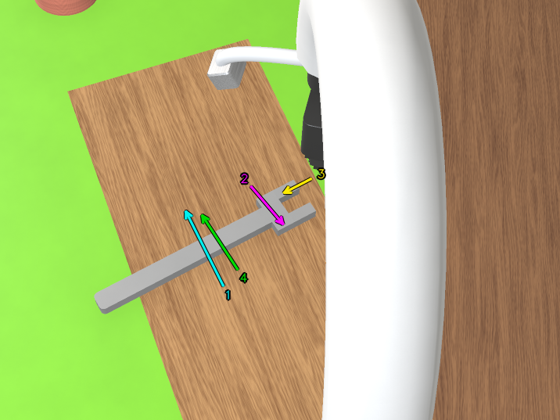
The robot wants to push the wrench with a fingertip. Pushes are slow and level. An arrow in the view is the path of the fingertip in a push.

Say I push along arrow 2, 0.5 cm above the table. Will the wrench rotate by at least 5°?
Yes.
